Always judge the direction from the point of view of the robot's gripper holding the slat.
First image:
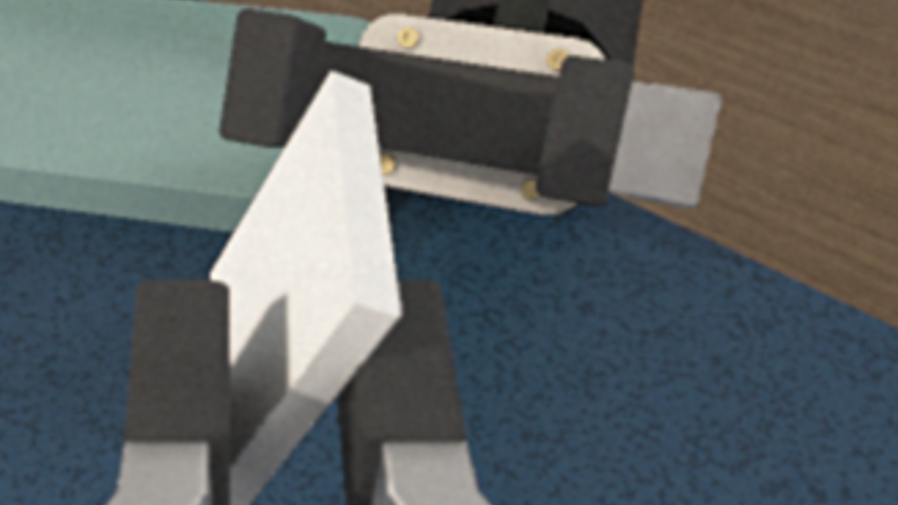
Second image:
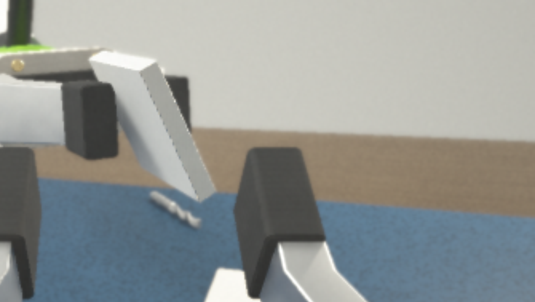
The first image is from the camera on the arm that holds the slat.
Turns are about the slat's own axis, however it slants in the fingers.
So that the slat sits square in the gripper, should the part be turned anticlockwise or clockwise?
Anticlockwise

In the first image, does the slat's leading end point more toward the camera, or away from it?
Away

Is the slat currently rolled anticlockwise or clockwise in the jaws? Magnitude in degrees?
Clockwise, 24 degrees
